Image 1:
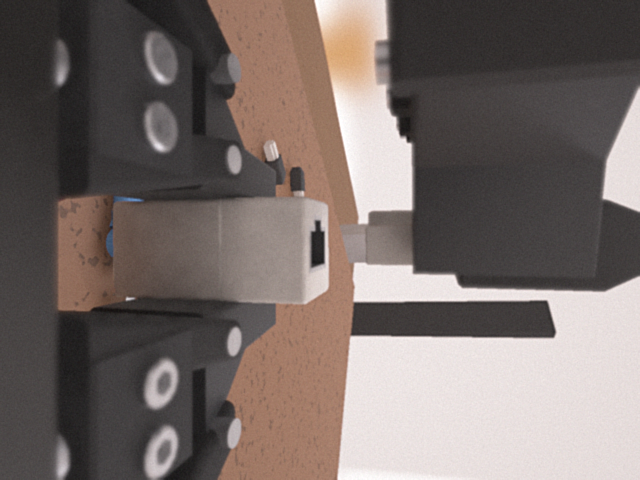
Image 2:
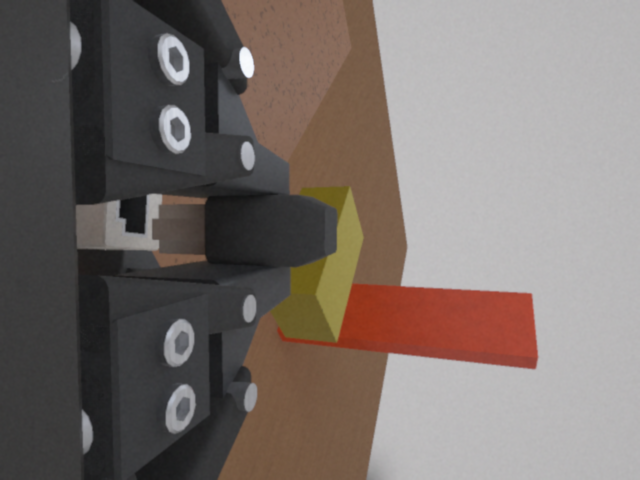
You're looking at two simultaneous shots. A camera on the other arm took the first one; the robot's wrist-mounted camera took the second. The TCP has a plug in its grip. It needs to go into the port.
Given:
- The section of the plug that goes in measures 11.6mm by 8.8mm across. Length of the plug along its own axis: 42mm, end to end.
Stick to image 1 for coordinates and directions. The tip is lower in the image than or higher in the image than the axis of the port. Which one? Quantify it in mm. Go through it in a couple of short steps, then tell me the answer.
Tip at (369, 241), port at (317, 248)
Gap along the axis ≈ 11.0 mm
Pushed straight in, it lands at (311, 241)
Its miss has a component of 7.1 px up in the image
Scale that way ≈ 5.13 px/mm
Offset = 7.1 / 5.13 = 1.4 mm
Answer: Higher, 1.4 mm

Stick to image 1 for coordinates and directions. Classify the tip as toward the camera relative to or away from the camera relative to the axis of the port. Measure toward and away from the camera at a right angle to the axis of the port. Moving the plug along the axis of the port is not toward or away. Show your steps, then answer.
Image 1: tip at (369, 241), port at (317, 248)
Image 2: tip at (167, 228), port at (136, 210)
Let g be the gap along the axis, d the offset away from image 1's camera, and s the offset downward in image 1
s ≈ -1.4 mm
In image 1 it looks 9.5 mm out along the axis: 0.97 g + 0.24 d = 9.5
In image 2 it looks 4.7 mm across the axis (down is positive): -0.98 d + 0.18 s = 4.7
Solving: g = 11.0 mm, d = -5.1 mm
Answer: Toward

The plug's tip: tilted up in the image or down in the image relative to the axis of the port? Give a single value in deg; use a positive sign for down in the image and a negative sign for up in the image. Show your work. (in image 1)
Tip at (369, 241)
30 mm back along its center line: (551, 241)
If it were straight, that would be at (550, 241)
The difference has a component of 0.1 px down in the image
At about 6.03 px/mm, that's 0.1 / 6.03 = 0.0 mm
Its back end leans asin(0.0 / 30) = 0° that way
Answer: 0

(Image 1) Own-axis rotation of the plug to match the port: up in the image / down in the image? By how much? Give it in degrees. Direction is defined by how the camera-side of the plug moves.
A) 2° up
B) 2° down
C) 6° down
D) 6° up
D
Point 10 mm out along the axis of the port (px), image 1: (367, 248)
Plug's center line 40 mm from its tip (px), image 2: (322, 230)
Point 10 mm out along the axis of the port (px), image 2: (168, 209)
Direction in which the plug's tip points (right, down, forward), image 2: [-0.95, -0.02, 0.32]
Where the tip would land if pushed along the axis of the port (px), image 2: (130, 228)

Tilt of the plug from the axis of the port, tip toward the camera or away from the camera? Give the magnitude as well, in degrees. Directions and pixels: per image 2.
0°
